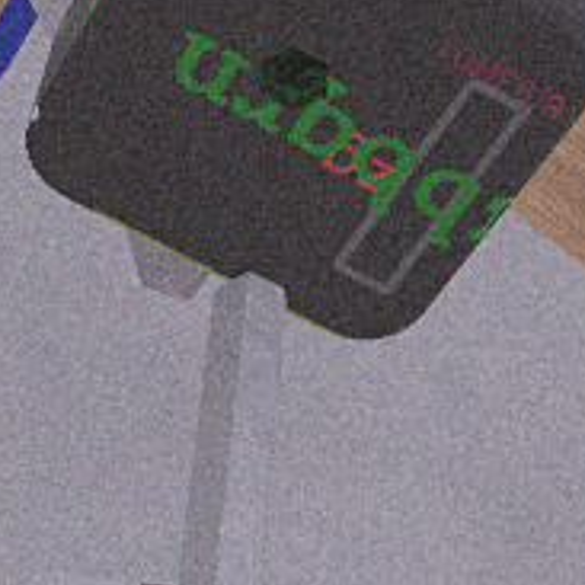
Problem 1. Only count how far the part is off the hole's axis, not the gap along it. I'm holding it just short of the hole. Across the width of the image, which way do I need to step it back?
To the right.
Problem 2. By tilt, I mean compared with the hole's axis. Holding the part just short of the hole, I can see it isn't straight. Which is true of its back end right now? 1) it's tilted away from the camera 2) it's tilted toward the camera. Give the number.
1
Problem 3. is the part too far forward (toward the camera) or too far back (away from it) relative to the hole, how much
too far back, 2 mm
